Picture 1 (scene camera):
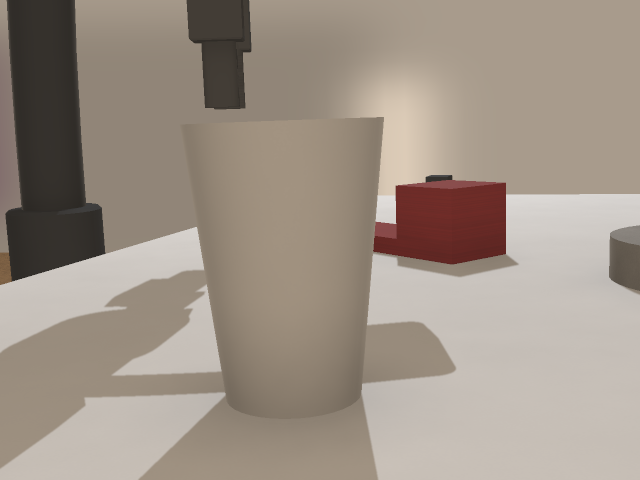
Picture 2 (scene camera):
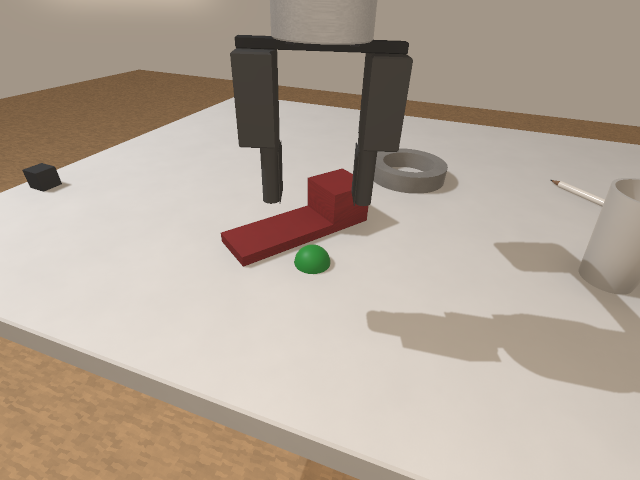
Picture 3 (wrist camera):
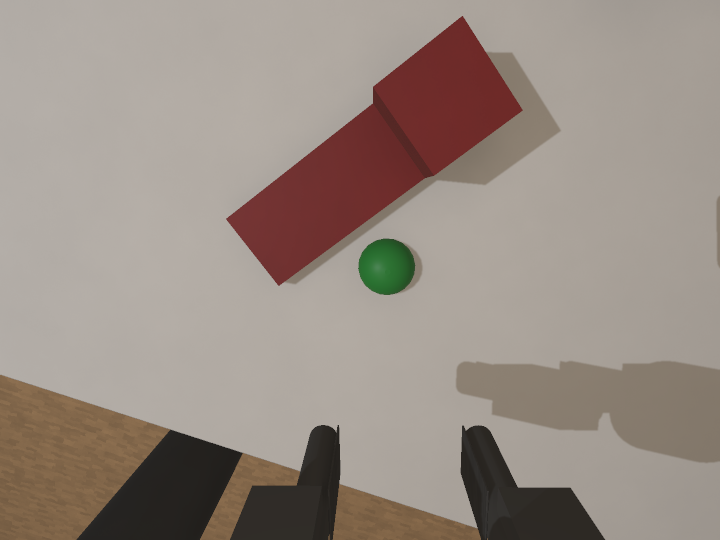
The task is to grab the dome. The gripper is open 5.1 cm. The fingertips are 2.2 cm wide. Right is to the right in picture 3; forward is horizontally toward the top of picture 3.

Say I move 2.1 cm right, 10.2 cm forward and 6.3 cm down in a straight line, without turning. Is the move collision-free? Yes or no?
Yes
